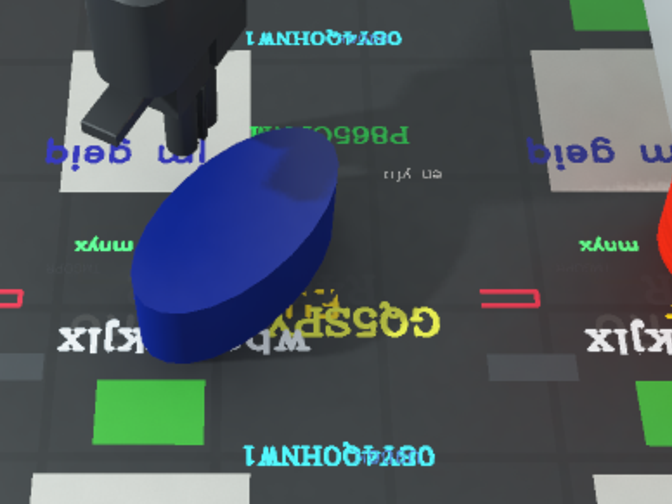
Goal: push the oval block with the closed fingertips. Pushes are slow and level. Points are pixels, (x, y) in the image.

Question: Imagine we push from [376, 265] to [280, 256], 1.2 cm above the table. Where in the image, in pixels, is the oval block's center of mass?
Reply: [237, 244]

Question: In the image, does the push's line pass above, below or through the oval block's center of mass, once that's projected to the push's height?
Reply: Through it

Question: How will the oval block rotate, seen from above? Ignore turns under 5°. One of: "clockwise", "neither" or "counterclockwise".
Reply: neither
